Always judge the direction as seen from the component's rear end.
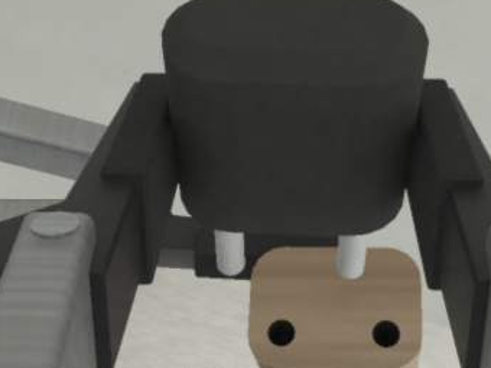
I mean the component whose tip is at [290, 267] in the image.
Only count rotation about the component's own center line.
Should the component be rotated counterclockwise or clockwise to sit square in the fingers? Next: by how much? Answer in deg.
1 deg counterclockwise
